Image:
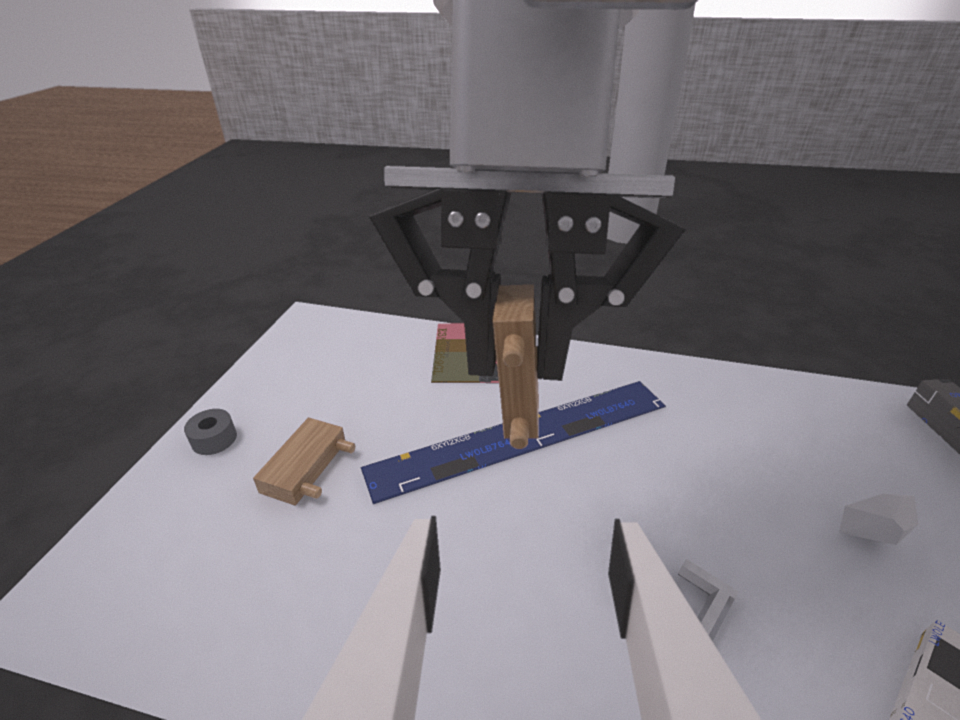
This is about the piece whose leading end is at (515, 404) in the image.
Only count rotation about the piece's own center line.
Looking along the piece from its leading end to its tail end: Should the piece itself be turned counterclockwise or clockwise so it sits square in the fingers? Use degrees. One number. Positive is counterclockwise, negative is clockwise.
-6
